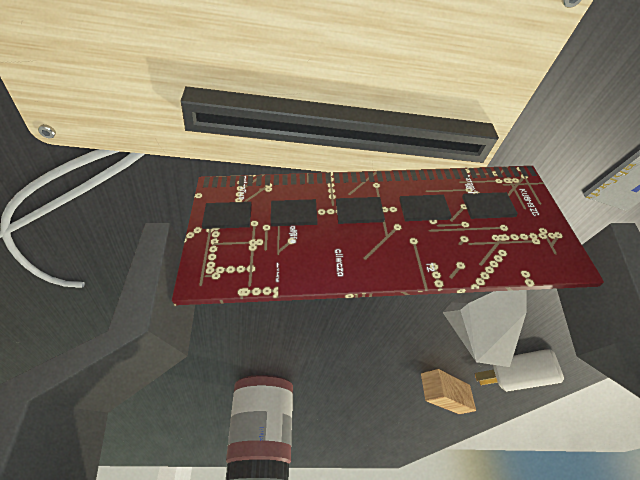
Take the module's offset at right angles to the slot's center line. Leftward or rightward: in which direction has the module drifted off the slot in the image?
Rightward

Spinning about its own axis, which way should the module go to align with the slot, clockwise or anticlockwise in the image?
It should go clockwise.

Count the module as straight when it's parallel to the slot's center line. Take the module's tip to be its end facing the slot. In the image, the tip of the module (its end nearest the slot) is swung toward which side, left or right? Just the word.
left

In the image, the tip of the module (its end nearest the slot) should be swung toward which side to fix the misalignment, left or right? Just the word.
right

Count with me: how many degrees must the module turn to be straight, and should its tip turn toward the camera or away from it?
2.1 degrees, toward the camera.

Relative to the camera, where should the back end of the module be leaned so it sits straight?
Away from the camera

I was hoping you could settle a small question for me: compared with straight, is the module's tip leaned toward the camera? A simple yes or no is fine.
No

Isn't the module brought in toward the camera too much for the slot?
Yes

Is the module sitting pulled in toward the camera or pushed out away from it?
Pulled in toward the camera, 3.7 mm.

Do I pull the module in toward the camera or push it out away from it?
Push it out away from the camera, 3.7 mm.
